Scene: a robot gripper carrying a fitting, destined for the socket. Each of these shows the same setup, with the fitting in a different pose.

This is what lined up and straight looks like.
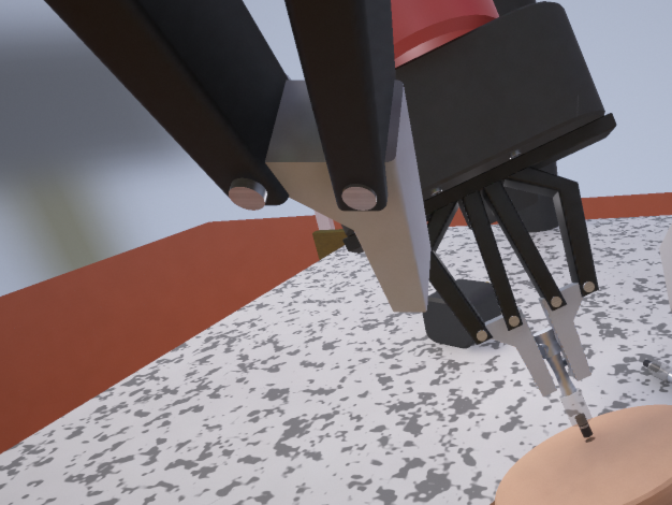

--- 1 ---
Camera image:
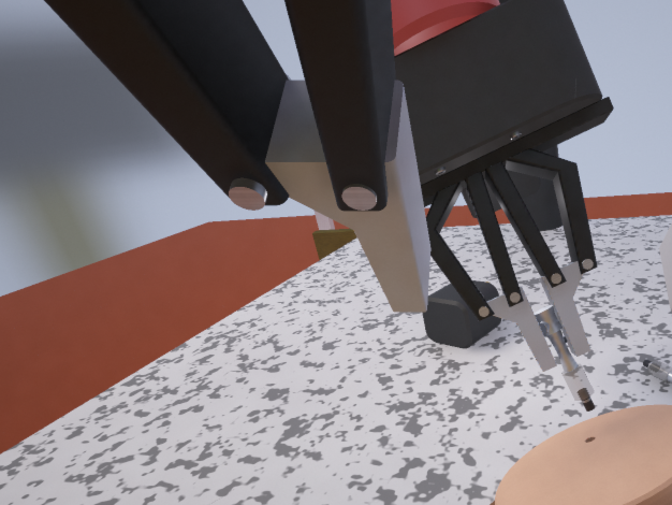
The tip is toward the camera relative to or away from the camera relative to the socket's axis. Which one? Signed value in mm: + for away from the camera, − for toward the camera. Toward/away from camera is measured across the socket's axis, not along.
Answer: 9.3
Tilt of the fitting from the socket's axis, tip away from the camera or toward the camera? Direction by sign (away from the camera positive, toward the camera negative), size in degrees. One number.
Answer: 2
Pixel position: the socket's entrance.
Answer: [590, 439]
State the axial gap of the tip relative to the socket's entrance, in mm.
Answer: 10.3 mm

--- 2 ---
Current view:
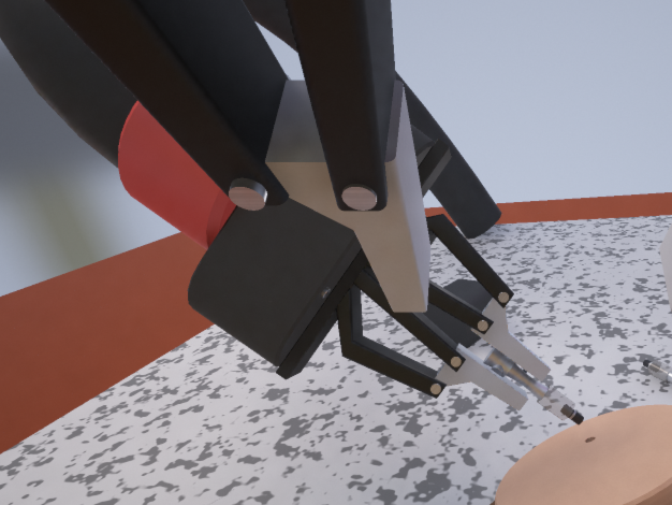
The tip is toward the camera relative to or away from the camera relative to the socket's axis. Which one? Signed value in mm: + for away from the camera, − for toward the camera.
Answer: 2.5
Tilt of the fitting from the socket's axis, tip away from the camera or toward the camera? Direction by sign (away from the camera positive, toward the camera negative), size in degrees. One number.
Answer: 2
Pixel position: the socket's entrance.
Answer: [590, 439]
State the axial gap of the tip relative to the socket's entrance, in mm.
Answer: 9.0 mm

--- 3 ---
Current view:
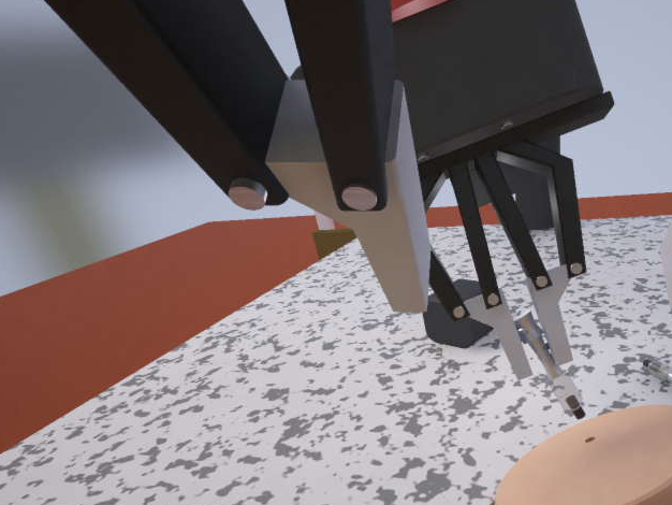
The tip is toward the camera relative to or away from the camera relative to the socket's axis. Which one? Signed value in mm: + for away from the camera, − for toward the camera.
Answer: -5.7
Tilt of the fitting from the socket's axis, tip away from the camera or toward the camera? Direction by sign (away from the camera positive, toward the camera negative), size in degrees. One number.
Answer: 1
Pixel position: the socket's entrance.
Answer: [590, 439]
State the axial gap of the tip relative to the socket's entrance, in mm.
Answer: 13.6 mm

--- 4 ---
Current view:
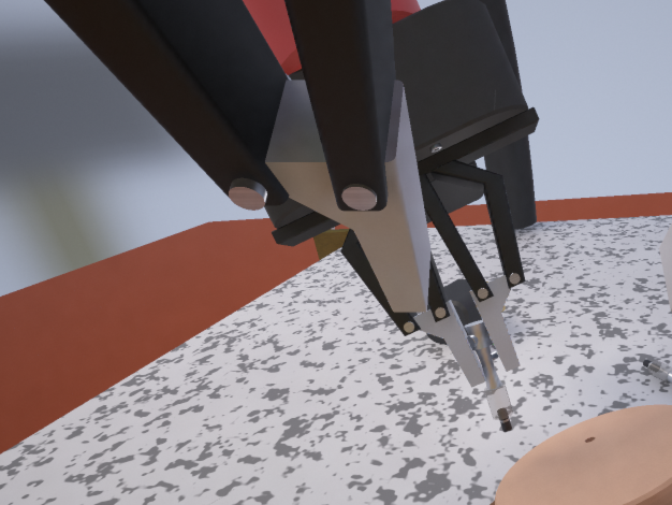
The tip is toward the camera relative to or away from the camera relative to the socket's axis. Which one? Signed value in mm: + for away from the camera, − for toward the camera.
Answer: 6.0
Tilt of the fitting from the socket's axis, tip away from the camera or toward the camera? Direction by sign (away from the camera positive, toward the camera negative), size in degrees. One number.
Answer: 3
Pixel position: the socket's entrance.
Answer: [590, 439]
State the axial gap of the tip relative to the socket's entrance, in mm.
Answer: 18.5 mm

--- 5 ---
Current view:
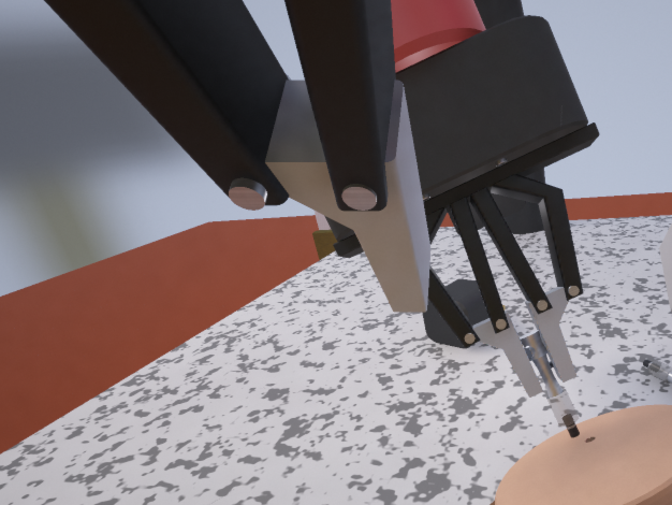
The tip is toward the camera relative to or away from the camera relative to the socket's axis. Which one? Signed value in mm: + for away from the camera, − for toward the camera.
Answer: 4.9
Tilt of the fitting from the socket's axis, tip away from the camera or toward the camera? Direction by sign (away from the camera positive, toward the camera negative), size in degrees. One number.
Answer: -1
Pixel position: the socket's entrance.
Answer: [590, 439]
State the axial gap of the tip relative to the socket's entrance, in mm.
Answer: 2.7 mm

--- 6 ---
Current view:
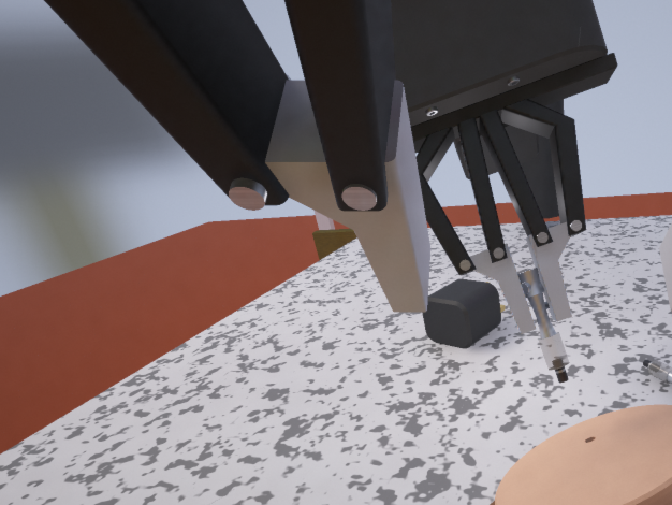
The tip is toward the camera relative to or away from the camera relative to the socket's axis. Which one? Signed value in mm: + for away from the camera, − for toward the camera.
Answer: 2.4
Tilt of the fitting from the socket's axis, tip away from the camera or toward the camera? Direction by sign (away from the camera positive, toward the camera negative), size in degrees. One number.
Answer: -1
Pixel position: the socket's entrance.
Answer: [590, 439]
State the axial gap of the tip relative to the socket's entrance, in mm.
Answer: 29.9 mm
